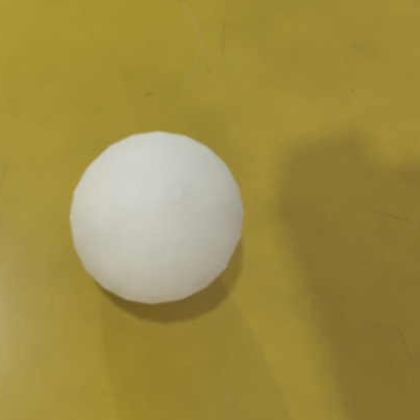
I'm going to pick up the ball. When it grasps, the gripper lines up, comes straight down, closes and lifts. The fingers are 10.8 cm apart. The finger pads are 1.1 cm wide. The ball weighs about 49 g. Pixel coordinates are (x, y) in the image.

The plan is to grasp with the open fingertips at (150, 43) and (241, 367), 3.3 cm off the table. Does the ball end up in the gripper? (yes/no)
yes
